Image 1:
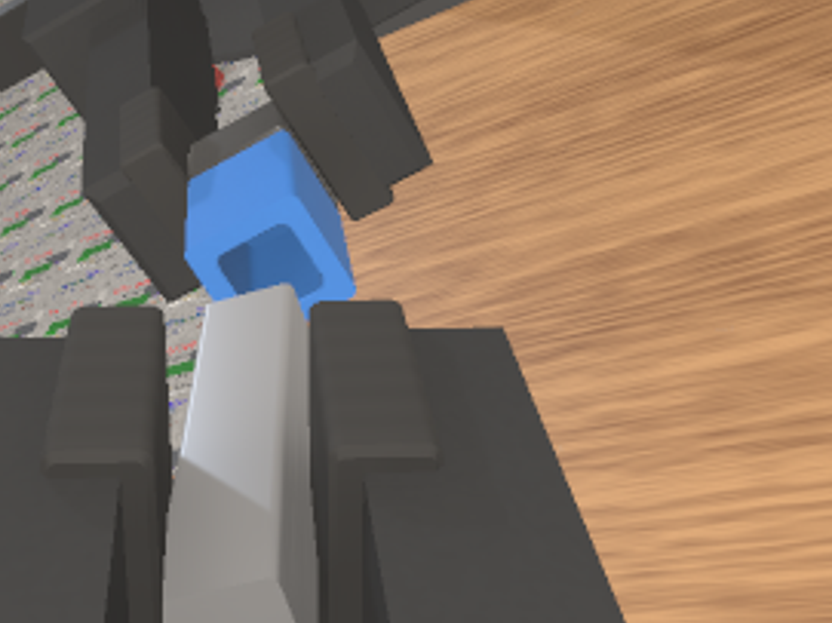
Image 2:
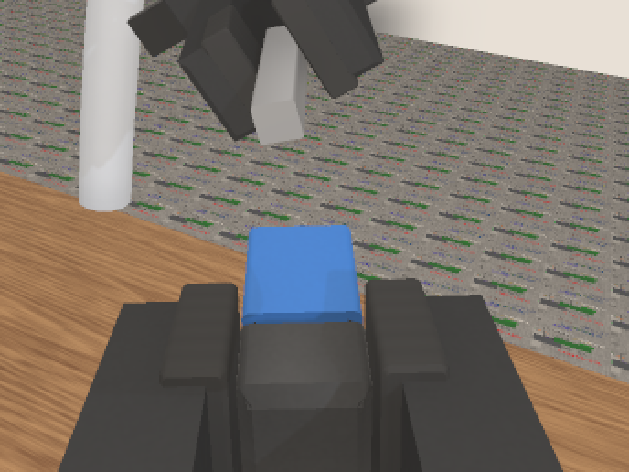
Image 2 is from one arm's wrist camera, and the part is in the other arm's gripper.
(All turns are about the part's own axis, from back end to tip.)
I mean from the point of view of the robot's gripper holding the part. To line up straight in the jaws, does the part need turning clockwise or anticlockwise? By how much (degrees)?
Clockwise, 18 degrees
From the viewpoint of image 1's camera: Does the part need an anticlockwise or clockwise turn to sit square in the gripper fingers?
Clockwise
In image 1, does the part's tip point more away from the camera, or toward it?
Away
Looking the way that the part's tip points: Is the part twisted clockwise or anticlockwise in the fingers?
Anticlockwise
